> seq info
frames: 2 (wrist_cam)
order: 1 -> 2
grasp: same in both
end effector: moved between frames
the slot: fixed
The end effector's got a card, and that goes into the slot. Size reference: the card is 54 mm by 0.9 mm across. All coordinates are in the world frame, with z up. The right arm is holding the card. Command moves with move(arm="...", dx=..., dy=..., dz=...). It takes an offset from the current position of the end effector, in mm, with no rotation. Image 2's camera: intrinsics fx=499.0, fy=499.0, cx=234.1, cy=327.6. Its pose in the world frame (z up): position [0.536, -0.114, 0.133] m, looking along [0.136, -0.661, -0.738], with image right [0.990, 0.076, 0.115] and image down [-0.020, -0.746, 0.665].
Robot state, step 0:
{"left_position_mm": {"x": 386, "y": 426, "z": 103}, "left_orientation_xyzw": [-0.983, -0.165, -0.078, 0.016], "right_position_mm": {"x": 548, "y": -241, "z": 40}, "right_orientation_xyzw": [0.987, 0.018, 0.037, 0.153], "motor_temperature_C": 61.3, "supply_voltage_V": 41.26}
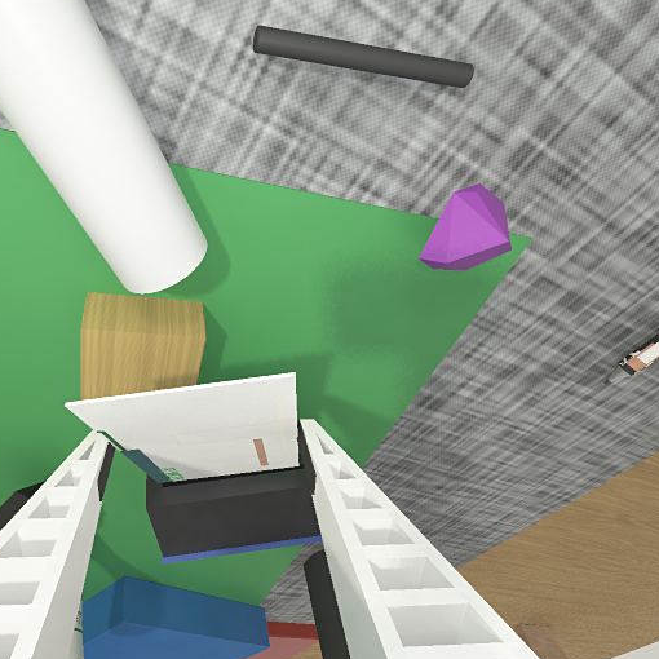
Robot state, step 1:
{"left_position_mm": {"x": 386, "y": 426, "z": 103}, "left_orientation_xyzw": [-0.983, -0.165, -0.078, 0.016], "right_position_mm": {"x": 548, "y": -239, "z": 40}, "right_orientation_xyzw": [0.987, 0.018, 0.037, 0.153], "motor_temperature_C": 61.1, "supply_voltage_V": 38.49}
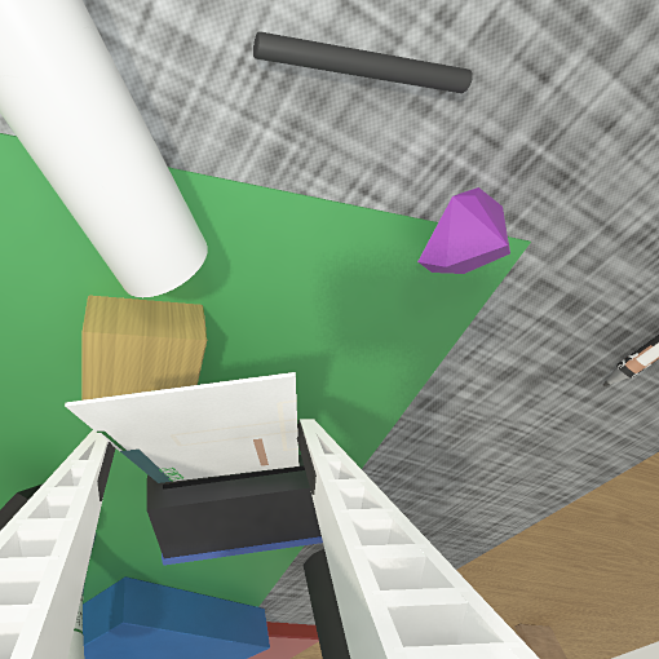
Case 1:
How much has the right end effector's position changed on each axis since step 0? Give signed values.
{"x": 0, "y": 2, "z": 0}

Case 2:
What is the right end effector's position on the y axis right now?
-239

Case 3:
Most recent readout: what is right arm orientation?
[0.987, 0.018, 0.037, 0.153]
